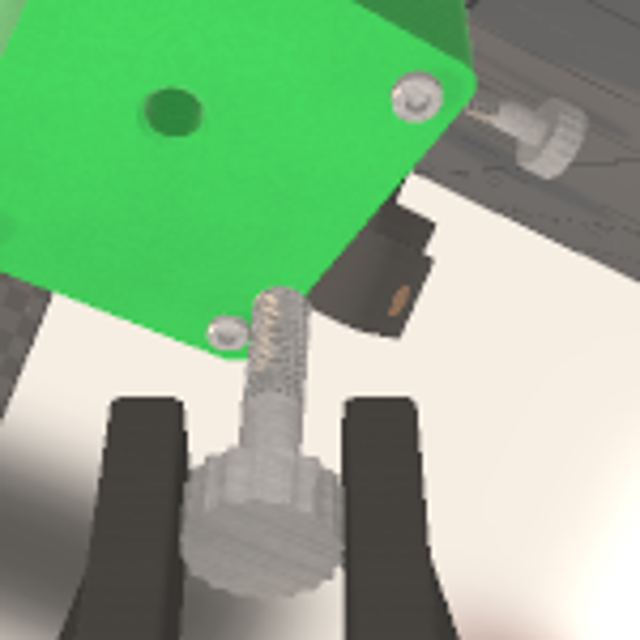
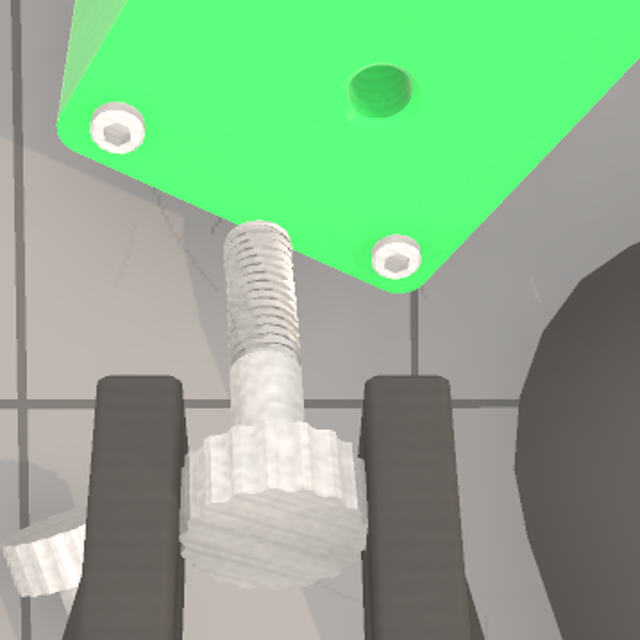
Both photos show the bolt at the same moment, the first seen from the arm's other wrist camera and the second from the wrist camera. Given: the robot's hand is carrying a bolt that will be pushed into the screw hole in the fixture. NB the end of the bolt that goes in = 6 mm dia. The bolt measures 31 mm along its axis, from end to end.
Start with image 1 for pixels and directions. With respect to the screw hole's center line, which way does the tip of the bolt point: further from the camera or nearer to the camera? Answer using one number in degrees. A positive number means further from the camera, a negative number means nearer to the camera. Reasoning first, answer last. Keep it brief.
If it were straight, the bolt would be seen about 46° from end-on
It's seen about 42° from end-on
Its rear end leans 46 - 42 = 4° nearer to the camera, so its tip points further from the camera
Answer: 4
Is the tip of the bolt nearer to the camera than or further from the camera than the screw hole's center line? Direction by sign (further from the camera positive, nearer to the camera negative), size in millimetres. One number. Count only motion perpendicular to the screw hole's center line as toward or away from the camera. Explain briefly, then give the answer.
Image 1: tip at [281, 307], screw hole at [173, 118]
Image 2: tip at [257, 242], screw hole at [380, 97]
Let g be the gap along the axis, d the offset away from image 1's camera, and s the offset to the right in image 1
s ≈ 12.3 mm
In image 1 it looks 16.7 mm out along the axis: 0.61 g + 0.79 d - 0.06 s = 16.7
In image 2 it looks 11.1 mm out along the axis: 0.6 g - 0.78 d - 0.17 s = 11.1
Solving: g = 25.3 mm, d = 2.5 mm
Answer: 2.5
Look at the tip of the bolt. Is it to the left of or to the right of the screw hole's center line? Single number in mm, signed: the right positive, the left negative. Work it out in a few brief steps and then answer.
Tip at [281, 307], screw hole at [173, 118]
Gap along the axis ≈ 25.2 mm
Pushed straight in, it lands at [283, 145]
Its miss has a component of 110.7 px to the right
Scale that way ≈ 9.0 px/mm
Offset = 110.7 / 9.0 = 12.3 mm
Answer: 12.3
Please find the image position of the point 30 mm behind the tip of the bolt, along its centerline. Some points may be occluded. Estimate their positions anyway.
[261, 545]
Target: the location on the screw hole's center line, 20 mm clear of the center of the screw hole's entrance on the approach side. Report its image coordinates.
[162, 244]
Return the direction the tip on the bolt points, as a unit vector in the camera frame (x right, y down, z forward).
[0.05, -0.79, 0.62]
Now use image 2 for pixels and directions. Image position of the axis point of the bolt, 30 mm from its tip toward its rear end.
[275, 534]
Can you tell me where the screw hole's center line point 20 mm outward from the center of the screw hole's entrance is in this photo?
[390, 234]
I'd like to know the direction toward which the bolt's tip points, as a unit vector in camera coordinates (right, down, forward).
[-0.05, -0.83, 0.56]
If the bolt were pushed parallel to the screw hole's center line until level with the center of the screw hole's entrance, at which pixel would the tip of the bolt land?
[259, 66]
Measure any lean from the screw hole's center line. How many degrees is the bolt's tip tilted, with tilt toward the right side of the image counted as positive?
-3°
